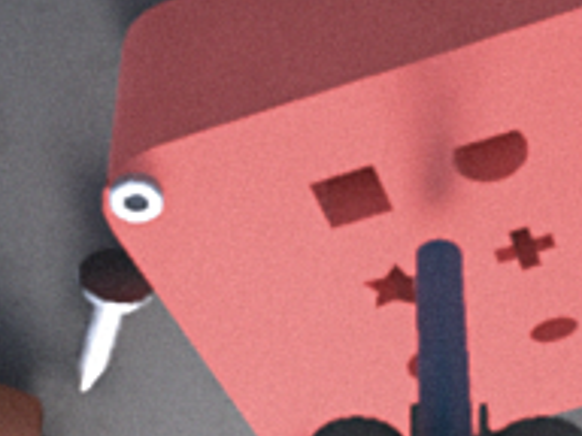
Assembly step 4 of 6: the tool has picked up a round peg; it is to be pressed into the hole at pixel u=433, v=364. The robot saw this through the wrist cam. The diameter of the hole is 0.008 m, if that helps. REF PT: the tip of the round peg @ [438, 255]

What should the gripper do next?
Swing the round peg's rear end 6° right, pivoting on its tip. Shift the round peg 3.2 mm left and 26.0 mm away from the camera. Then slide it straight in.
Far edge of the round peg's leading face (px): [441, 272]
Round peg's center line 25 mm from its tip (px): [445, 415]
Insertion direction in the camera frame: [-0.10, -0.67, 0.74]
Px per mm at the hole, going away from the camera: 4.4
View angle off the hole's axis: 51°
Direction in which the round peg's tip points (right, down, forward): [0.00, -0.67, 0.74]
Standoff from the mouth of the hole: 3.6 mm
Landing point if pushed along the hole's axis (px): [435, 235]
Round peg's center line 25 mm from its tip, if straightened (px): [467, 414]
